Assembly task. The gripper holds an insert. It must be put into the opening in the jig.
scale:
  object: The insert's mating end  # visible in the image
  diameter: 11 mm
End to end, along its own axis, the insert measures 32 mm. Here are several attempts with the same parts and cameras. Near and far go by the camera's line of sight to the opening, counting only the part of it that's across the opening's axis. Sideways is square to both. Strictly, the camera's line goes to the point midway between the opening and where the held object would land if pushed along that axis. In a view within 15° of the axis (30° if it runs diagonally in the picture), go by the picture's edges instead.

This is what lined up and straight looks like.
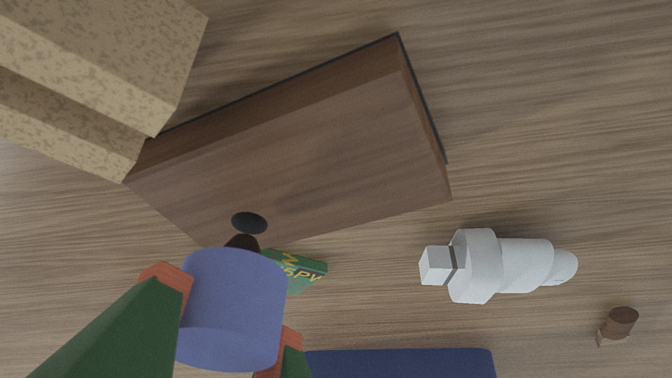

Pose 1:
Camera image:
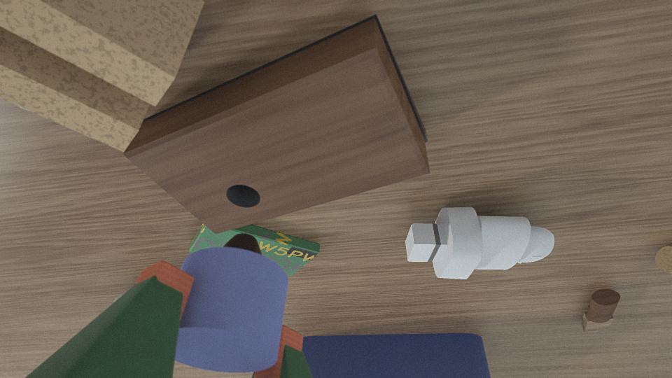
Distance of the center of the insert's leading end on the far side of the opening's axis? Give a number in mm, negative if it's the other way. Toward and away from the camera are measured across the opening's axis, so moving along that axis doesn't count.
-2.8
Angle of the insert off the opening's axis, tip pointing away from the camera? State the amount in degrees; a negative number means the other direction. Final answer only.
0
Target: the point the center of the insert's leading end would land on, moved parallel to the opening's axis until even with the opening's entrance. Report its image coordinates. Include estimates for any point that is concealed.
(256, 194)
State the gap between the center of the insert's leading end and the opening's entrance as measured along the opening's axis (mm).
18.1

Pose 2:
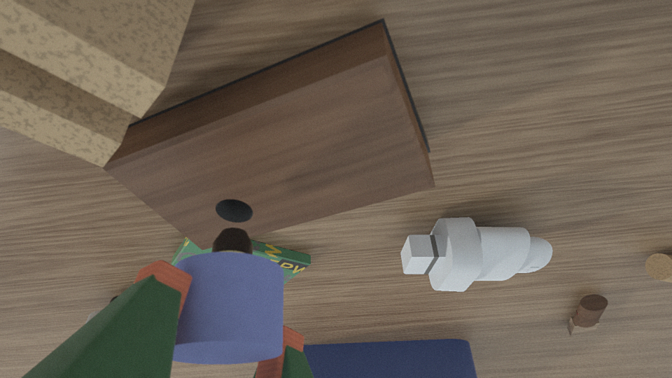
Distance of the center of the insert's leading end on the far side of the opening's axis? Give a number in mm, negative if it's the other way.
-1.7
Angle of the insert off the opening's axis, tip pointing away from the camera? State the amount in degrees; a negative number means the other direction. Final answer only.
-8
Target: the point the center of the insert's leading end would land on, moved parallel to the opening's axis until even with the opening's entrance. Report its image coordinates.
(239, 208)
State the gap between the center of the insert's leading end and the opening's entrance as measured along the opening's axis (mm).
9.0

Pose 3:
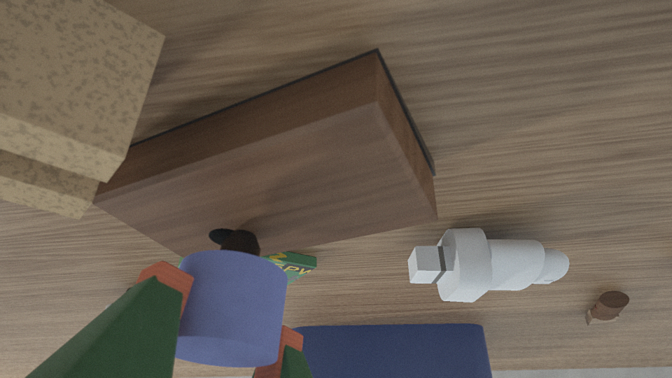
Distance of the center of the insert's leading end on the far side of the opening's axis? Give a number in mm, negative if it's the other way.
-3.5
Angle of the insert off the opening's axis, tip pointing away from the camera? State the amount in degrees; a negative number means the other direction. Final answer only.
0
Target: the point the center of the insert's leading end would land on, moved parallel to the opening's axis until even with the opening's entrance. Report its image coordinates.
(243, 235)
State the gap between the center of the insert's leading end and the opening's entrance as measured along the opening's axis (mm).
0.2

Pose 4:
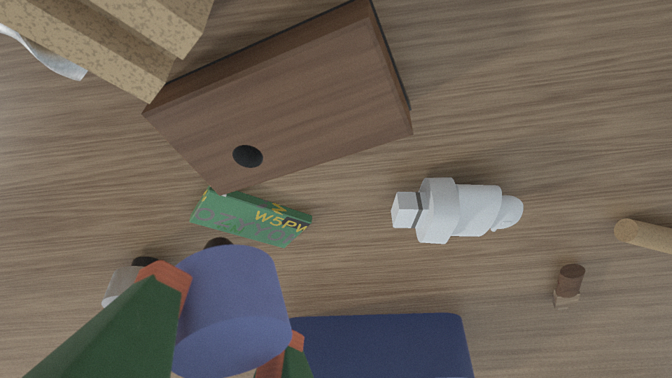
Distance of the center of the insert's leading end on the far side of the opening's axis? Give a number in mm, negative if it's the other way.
-1.0
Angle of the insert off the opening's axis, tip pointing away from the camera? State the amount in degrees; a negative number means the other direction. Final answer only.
9
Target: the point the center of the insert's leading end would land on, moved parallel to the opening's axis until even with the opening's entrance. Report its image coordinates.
(244, 153)
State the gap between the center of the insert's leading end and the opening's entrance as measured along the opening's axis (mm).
40.2

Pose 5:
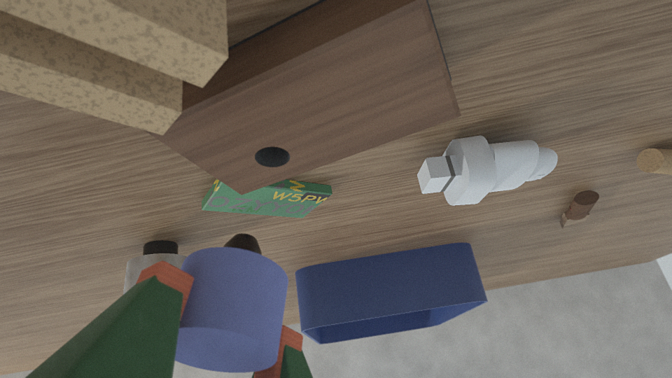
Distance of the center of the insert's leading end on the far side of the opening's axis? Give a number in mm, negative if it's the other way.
5.0
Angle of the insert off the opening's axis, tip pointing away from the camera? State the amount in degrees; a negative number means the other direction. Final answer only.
10
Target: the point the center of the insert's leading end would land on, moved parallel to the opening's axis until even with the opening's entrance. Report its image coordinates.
(246, 166)
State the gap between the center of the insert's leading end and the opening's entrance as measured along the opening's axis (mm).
26.3

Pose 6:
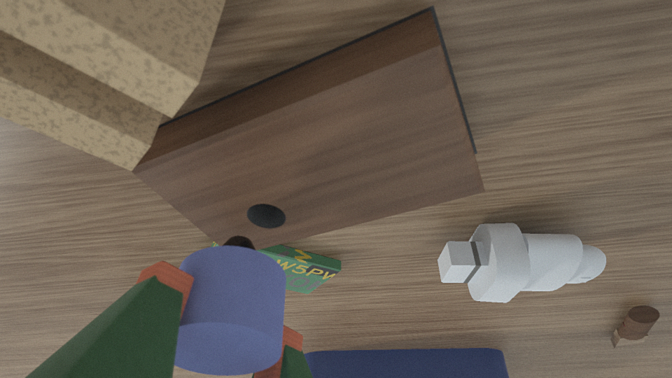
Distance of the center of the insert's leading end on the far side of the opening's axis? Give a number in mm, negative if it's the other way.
10.1
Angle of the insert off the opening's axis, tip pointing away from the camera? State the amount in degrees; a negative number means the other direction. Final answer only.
5
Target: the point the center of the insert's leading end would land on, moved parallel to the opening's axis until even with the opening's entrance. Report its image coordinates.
(242, 232)
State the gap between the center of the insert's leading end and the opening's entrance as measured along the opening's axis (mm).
4.0

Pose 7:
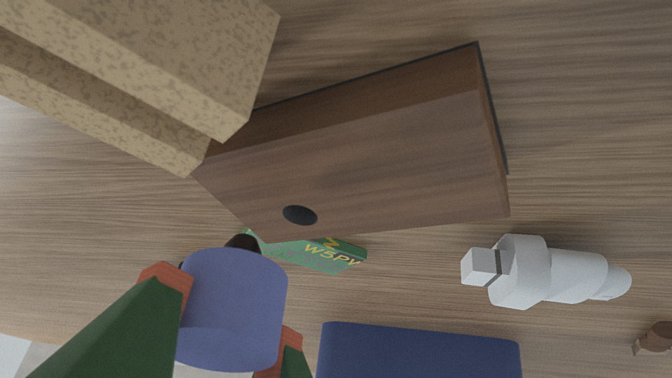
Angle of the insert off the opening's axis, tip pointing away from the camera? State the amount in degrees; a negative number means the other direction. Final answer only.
7
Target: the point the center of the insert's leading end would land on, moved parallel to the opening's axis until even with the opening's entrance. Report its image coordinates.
(256, 208)
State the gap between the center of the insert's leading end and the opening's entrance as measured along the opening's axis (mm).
11.5
